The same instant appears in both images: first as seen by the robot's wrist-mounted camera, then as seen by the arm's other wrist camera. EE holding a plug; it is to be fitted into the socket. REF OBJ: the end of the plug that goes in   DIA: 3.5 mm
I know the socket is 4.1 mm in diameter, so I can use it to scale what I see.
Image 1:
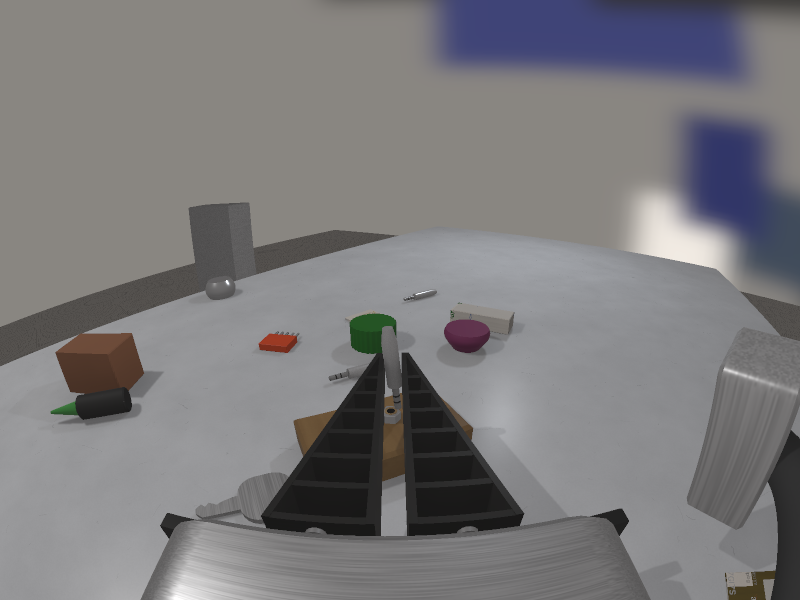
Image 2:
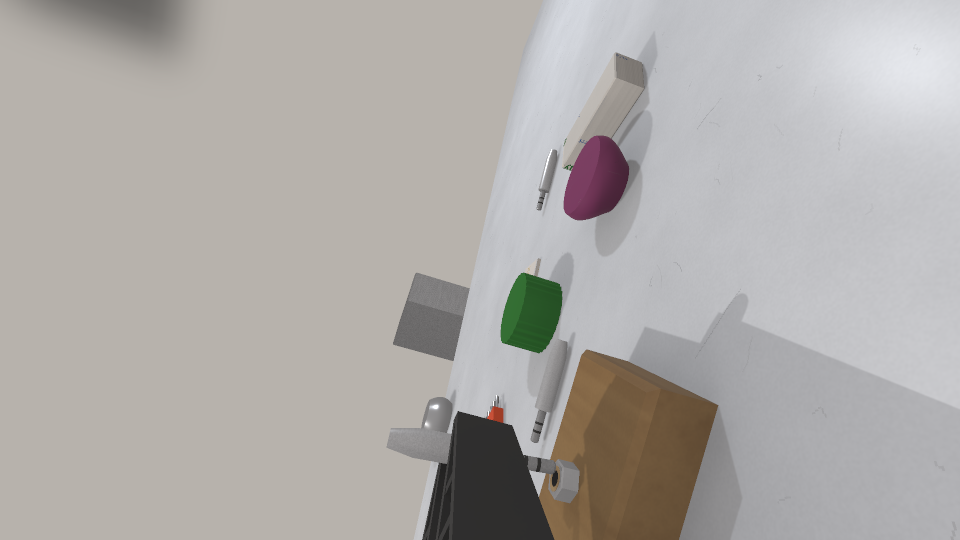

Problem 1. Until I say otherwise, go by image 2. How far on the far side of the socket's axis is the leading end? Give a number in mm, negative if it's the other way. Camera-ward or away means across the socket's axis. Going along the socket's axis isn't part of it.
-2.6

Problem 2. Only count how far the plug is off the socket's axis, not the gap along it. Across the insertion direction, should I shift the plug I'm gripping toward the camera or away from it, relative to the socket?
I should shift it away from the camera.

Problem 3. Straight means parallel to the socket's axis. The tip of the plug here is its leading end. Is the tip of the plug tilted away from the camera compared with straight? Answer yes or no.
no

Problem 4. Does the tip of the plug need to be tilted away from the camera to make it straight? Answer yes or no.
yes

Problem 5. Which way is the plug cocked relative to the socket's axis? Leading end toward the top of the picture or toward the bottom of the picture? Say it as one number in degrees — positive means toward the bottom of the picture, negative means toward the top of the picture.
-3

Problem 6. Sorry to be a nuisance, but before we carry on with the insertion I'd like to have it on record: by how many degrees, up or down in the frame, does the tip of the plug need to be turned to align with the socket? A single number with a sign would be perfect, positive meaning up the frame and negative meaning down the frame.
-3°
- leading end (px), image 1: (398, 408)
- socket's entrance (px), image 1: (390, 410)
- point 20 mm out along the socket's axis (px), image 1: (389, 377)
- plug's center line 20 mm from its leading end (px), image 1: (393, 374)
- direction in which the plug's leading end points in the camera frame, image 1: [0.10, 0.94, 0.33]
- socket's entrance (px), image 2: (555, 478)
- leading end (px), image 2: (554, 467)
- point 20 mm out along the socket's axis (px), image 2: (484, 461)
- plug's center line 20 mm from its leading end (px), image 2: (480, 454)
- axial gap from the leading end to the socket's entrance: 1.7 mm
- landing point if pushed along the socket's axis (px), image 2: (560, 469)
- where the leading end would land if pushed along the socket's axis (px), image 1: (398, 410)
